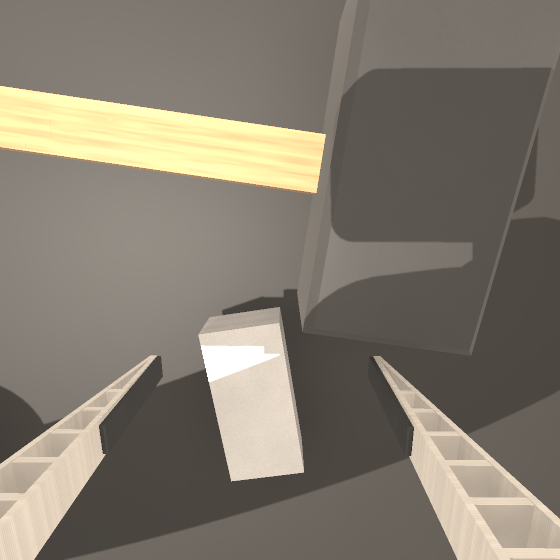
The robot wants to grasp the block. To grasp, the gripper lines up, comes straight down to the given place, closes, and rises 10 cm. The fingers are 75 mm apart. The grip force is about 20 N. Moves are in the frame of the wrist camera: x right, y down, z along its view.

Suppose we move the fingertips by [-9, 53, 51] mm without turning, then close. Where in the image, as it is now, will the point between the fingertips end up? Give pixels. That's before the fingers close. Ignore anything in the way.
[252, 443]

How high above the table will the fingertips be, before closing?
10 mm

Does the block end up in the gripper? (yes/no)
yes

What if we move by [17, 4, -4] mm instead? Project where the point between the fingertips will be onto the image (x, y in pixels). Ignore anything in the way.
[312, 380]

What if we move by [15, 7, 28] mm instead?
[302, 366]
